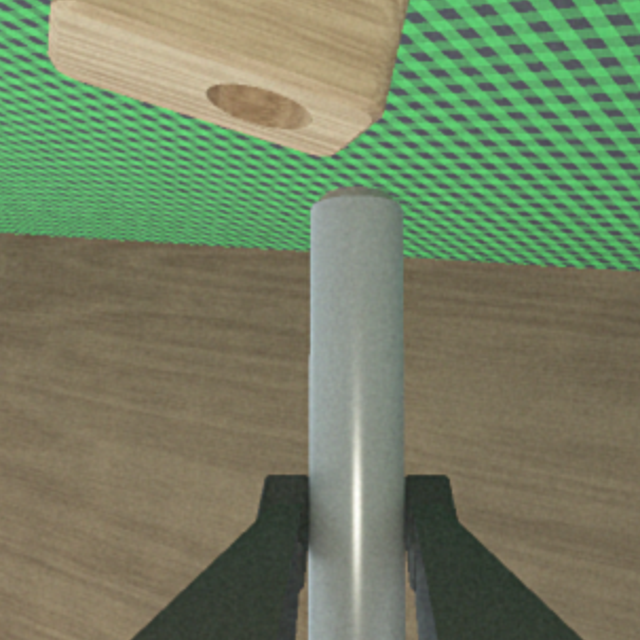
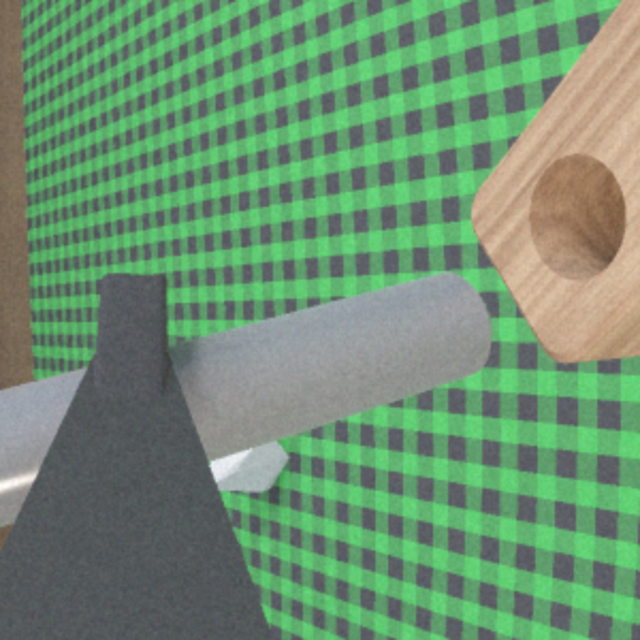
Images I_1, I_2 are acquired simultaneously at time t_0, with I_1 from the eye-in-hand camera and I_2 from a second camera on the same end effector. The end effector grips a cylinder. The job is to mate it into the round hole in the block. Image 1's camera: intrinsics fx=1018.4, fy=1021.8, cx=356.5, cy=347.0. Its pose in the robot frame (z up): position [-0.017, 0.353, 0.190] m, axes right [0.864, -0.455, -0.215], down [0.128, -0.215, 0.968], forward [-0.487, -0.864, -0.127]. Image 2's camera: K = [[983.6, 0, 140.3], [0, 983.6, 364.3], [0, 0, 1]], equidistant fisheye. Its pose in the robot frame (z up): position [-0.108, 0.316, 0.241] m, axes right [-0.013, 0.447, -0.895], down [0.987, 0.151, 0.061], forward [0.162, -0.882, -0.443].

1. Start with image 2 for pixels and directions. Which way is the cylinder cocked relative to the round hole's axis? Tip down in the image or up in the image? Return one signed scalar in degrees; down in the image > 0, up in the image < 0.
-11
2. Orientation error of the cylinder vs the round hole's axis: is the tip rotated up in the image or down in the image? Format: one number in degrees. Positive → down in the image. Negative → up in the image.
-11
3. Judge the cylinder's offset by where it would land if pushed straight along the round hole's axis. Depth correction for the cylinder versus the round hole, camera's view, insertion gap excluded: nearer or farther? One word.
nearer
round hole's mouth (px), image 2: [576, 217]
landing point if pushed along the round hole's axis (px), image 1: [370, 135]
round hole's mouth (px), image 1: [259, 107]
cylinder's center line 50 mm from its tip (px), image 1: [356, 537]
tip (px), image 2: [467, 320]
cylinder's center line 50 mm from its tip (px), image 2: [110, 426]
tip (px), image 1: [356, 196]
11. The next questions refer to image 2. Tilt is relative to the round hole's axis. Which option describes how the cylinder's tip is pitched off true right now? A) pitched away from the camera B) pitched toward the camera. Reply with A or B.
B
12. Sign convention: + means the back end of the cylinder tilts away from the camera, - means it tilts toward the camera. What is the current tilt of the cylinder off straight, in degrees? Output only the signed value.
+5
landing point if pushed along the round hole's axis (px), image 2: [515, 318]
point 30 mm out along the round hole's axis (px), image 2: [405, 207]
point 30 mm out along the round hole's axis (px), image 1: [212, 301]
